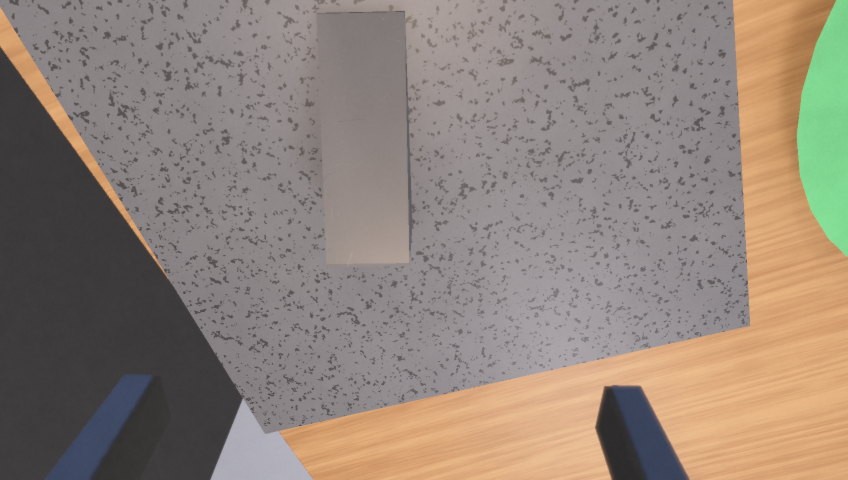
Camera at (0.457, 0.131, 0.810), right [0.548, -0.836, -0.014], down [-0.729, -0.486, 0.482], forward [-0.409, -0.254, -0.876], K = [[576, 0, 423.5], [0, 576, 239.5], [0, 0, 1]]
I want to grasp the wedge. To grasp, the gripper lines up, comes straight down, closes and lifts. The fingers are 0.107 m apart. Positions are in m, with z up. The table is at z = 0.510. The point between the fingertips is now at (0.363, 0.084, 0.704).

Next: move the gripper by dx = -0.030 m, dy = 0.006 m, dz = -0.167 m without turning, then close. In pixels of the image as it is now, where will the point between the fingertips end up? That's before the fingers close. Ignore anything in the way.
(367, 198)

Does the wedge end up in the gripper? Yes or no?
Yes
